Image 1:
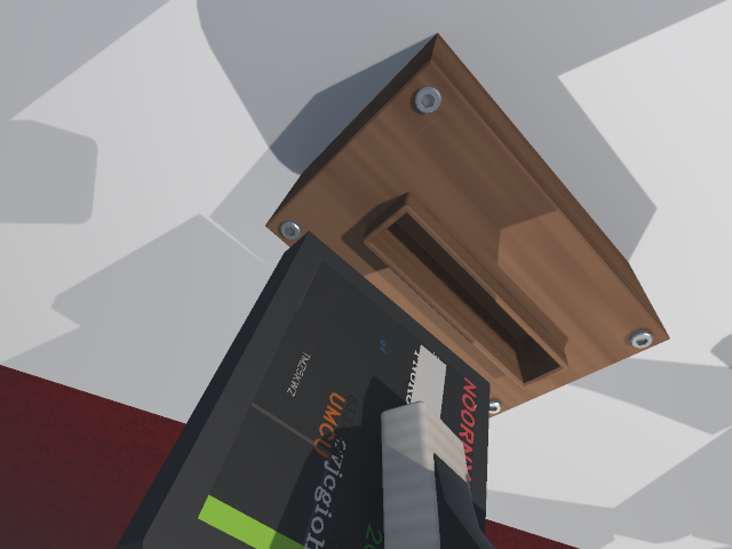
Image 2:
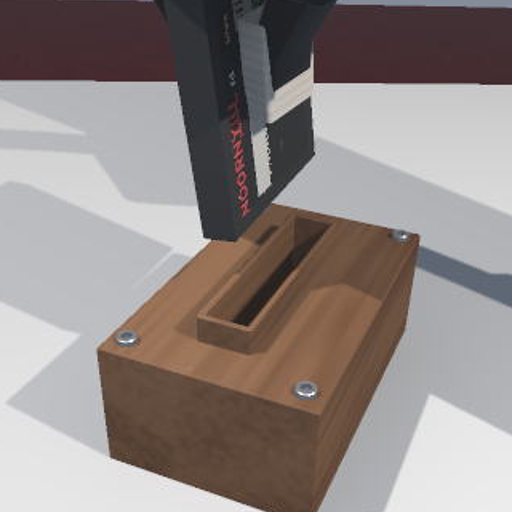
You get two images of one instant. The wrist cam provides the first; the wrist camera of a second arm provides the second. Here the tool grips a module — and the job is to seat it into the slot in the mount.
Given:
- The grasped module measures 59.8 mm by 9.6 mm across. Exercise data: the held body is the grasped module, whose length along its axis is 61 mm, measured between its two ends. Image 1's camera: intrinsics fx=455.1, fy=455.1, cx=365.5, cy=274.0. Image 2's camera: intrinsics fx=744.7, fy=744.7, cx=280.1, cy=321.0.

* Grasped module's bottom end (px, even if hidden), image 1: (394, 320)
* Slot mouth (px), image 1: (470, 308)
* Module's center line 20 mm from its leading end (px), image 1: (376, 390)
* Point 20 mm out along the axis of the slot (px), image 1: (472, 365)
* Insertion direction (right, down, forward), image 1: [0.16, -0.57, 0.81]
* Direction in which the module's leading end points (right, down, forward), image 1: [0.22, -0.65, 0.72]
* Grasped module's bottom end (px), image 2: (264, 194)
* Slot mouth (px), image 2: (274, 263)
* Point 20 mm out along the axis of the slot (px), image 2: (276, 197)
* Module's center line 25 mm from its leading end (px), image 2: (255, 109)
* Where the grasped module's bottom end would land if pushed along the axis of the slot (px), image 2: (263, 231)
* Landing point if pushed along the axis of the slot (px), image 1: (399, 289)
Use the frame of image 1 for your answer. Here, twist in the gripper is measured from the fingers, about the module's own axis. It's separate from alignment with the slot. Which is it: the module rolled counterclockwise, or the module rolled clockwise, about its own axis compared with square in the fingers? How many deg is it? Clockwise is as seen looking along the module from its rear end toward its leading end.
17° counterclockwise
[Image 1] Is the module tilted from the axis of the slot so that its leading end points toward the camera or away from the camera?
Toward
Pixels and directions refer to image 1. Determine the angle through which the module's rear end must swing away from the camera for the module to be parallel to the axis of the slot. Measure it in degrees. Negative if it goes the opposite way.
-7
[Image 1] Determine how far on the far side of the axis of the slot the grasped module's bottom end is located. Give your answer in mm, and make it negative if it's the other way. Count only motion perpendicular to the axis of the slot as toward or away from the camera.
-4.5
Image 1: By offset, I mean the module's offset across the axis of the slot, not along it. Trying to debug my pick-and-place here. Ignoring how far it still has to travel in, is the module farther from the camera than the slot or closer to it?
Closer
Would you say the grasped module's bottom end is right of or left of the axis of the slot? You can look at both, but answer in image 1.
Left
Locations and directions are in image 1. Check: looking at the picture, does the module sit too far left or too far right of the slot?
Too far left
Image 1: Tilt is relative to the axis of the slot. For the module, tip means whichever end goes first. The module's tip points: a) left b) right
b
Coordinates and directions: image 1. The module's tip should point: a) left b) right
a
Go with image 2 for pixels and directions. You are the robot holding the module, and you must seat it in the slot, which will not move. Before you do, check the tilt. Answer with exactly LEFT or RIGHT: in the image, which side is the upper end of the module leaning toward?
LEFT
